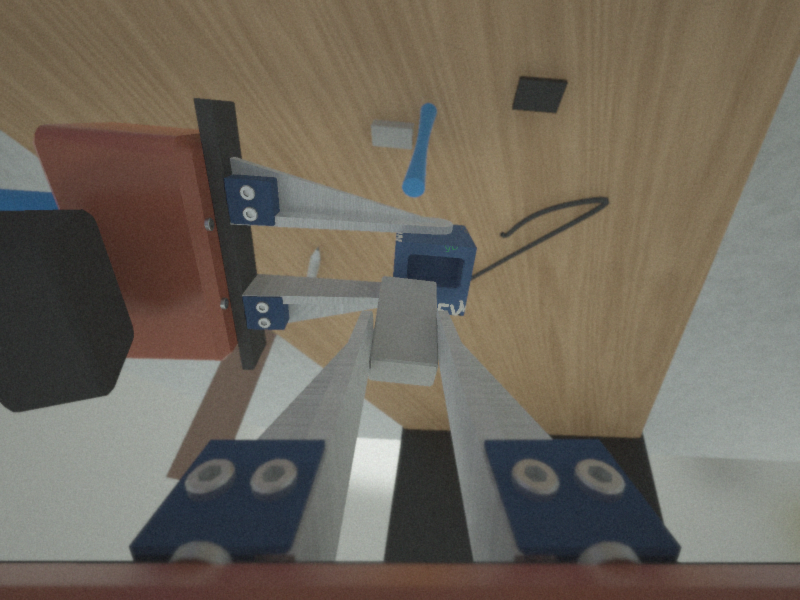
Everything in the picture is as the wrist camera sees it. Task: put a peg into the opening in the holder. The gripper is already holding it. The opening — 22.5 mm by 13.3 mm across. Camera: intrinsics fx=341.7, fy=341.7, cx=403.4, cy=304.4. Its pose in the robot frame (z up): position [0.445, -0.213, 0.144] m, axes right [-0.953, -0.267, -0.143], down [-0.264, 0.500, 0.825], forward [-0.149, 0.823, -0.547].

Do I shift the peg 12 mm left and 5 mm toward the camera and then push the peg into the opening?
Not yet. That move goes the wrong way. Tilt the peg's rear end 4.3° right and 14.8° toward the camera, pivoting on its tip. Shift the peg 12 mm right and 5 mm toward the camera. Then guide it straight in.
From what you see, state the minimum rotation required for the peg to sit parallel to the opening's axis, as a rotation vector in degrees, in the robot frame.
[15, 2, 1]
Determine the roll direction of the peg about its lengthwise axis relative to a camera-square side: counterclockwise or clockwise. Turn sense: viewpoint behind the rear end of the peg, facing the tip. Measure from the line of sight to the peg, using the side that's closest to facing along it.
clockwise
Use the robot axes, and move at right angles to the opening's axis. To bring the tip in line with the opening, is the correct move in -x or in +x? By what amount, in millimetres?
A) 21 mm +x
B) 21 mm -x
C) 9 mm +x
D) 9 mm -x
D
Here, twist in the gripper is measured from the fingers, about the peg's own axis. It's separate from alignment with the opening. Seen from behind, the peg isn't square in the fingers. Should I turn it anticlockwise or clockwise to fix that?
anticlockwise
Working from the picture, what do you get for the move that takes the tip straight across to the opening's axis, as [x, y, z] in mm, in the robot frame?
[-8.6, -7.9, -4.2]
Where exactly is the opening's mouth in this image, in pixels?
(434, 272)
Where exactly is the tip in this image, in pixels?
(407, 289)
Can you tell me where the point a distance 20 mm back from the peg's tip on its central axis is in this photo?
(405, 325)
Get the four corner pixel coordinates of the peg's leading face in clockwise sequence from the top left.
(383, 276), (434, 282), (430, 302), (382, 296)
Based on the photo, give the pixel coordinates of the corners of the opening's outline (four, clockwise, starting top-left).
(408, 254), (464, 259), (459, 288), (405, 284)
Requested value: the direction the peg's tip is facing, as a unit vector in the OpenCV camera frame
[0.05, -0.69, 0.72]
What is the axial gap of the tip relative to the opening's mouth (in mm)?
4
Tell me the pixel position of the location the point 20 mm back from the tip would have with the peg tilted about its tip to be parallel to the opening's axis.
(408, 314)
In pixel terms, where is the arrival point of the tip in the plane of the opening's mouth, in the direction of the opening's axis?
(407, 285)
